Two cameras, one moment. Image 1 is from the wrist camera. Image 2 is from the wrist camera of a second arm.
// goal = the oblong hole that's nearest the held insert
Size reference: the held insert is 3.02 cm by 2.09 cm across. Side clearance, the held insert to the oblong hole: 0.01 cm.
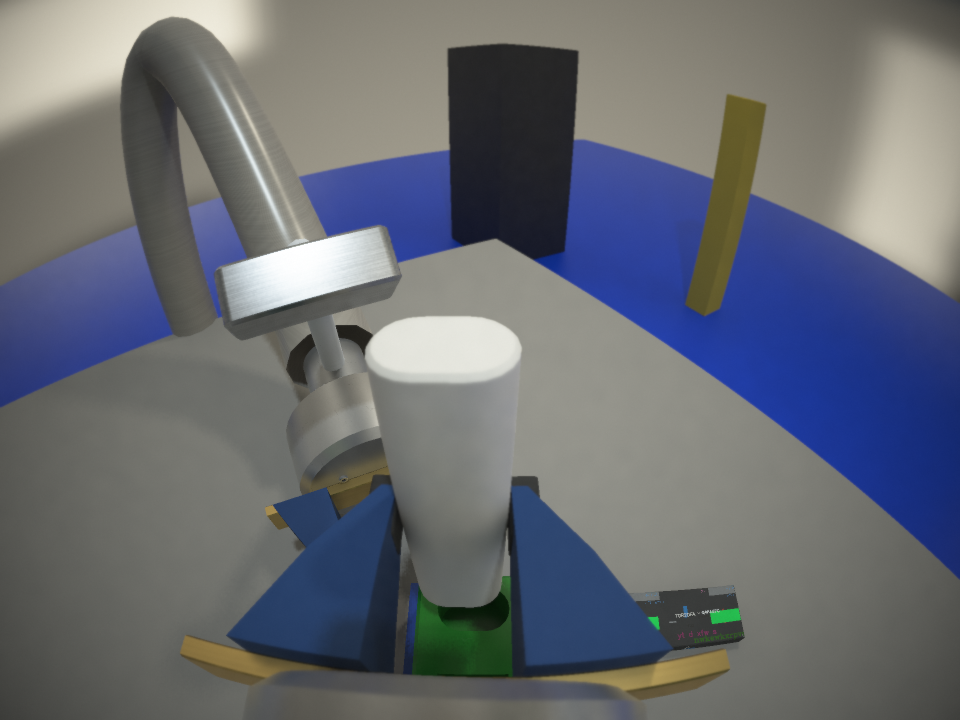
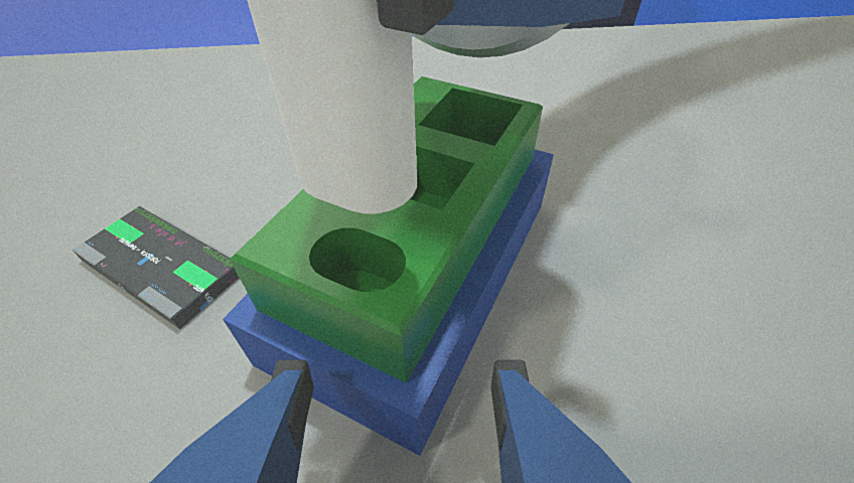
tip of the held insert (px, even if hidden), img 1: [460, 582]
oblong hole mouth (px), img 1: [473, 608]
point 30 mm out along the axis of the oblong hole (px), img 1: [472, 581]
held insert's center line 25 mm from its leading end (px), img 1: [457, 552]
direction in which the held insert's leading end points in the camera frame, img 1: [0.00, 0.79, 0.61]
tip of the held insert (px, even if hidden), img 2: [358, 182]
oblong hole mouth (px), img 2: [357, 257]
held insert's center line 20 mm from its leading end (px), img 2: [346, 110]
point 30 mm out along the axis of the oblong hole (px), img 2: [341, 180]
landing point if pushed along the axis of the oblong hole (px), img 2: [371, 260]
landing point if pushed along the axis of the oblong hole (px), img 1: [463, 610]

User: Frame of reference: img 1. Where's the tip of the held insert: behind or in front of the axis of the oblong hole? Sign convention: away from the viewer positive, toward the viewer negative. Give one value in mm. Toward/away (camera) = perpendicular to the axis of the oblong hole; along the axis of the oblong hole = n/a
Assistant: -0.6

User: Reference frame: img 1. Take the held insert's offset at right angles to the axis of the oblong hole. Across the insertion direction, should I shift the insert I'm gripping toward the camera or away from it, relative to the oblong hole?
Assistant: I should shift it away from the camera.

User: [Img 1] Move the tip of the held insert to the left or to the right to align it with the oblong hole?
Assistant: right

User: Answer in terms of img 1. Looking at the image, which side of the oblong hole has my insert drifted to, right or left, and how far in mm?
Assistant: Left, 4.5 mm

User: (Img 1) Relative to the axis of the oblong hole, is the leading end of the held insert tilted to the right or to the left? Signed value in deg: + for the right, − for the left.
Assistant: 0.0
